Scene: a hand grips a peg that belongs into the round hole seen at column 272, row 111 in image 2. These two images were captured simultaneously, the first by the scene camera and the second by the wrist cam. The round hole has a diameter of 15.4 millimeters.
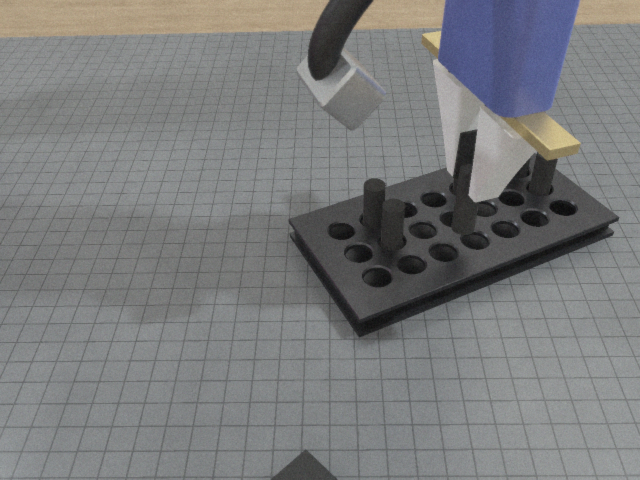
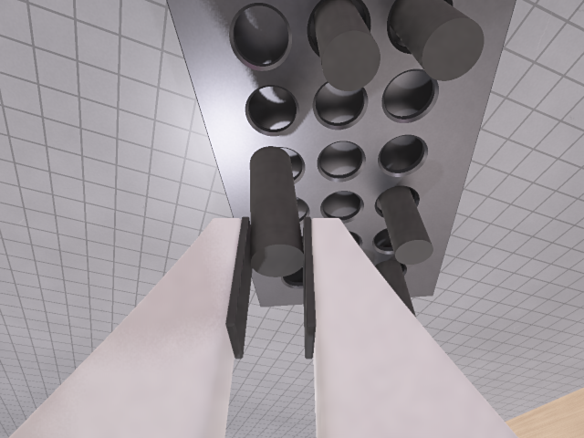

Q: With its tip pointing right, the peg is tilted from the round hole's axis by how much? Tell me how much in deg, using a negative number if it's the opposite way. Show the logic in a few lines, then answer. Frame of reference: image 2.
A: Tip at [270, 163]
30 mm back along its center line: [276, 238]
If it were straight, that would be at [265, 233]
The difference has a component of 11.8 px right
At about 4.13 px/mm, that's 11.8 / 4.13 = 2.9 mm
Its rear end leans asin(2.9 / 30) = 6° that way, so its tip points left
=> -6

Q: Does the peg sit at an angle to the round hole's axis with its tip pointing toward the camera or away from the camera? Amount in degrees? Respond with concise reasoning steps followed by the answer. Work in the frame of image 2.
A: Tip at [270, 163]
30 mm back along its center line: [276, 238]
If it were straight, that would be at [265, 233]
The difference has a component of 4.7 px away from the camera
At about 2.89 px/mm, that's 4.7 / 2.89 = 1.6 mm
Its rear end leans asin(1.6 / 30) = 3° that way, so its tip points toward the camera
=> toward, 3°

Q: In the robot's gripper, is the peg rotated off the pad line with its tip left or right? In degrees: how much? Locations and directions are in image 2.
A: left, 5°

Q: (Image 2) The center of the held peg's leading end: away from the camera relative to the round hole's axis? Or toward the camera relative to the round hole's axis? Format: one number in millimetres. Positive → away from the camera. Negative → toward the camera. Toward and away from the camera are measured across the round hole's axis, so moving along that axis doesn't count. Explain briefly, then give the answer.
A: Image 2: tip at [270, 163], round hole at [272, 111]
Image 1: tip at [462, 228], round hole at [443, 251]
Let g be the gap along the axis, d the offset away from image 2's camera, and s the offset to the right in image 2
s ≈ 0.7 mm
In image 2 it looks 14.9 mm out along the axis: 0.43 g + 0.9 d - 0.01 s = 14.9
In image 1 it looks 13.8 mm out along the axis: 0.74 g + 0.3 d + 0.6 s = 13.8
Solving: g = 14.1 mm, d = 9.8 mm
=> +9.8
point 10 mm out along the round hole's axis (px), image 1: [445, 238]
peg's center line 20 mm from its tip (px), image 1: [467, 197]
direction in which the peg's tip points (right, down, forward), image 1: [0.00, 0.81, 0.59]
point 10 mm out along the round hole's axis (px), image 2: [271, 127]
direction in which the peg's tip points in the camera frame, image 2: [-0.09, -0.72, 0.68]
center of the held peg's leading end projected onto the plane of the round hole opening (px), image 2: [272, 139]
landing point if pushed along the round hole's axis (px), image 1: [459, 247]
